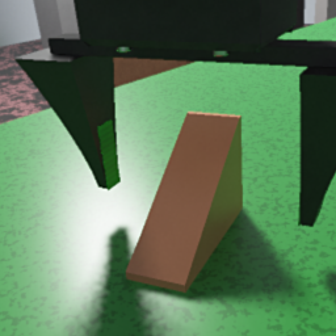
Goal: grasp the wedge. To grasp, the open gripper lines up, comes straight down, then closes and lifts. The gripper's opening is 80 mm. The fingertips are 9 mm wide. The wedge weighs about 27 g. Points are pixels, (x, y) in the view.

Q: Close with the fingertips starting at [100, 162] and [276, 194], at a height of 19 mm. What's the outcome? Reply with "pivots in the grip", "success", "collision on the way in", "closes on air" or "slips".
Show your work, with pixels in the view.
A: Way in: clear.
The fingers overlap it by 15 mm from their tips.
Width at the pads: 22 mm
Once gripped, the pads press on it head-on.
Weight: about 27 g
Center of mass: [197, 197], 4 mm horizontally from the middle of where it's gripped
The pads can hold that.
Answer: success
